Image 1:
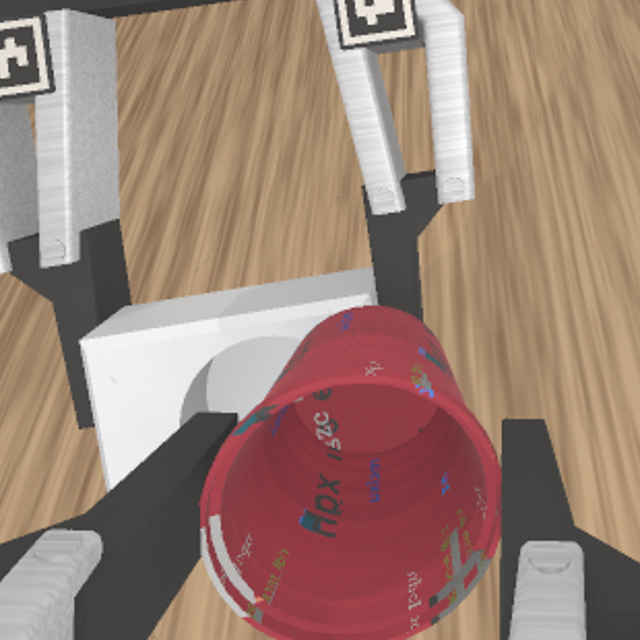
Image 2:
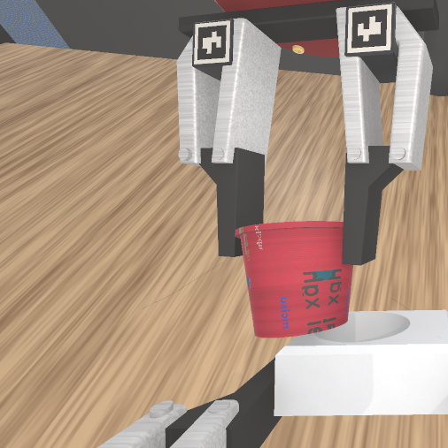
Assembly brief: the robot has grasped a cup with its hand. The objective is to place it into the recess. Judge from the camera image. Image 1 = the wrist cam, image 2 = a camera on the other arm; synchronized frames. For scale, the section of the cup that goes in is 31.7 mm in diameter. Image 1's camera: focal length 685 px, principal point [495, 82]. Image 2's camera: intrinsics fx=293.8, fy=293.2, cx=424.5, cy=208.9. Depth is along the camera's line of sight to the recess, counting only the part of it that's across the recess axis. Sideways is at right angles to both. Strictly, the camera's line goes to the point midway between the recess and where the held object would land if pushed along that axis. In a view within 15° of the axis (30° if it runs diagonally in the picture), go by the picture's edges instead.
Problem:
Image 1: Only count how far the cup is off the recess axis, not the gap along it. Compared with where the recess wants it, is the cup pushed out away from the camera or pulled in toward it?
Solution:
Pulled in
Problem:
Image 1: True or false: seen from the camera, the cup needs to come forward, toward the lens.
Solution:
False
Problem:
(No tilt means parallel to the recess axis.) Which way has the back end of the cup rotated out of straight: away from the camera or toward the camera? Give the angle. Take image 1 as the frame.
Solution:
Away from the camera, 2.5°
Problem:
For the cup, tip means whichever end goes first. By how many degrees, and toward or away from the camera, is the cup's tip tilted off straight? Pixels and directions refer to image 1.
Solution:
2.5 degrees, toward the camera.
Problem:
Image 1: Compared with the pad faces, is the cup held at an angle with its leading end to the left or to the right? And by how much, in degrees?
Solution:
Left, 7.9°
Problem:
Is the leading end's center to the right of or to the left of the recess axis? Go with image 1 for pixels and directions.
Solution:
Right
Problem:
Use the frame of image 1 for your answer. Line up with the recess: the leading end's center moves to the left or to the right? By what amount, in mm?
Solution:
Left, 15 mm
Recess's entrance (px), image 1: [273, 425]
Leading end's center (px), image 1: [369, 381]
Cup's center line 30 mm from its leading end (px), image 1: [358, 487]
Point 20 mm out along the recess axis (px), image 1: [241, 489]
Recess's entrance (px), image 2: [363, 324]
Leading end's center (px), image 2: [303, 326]
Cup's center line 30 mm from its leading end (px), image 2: [302, 245]
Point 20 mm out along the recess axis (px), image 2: [363, 273]
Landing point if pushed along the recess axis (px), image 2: [303, 331]
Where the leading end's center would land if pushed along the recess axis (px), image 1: [370, 376]
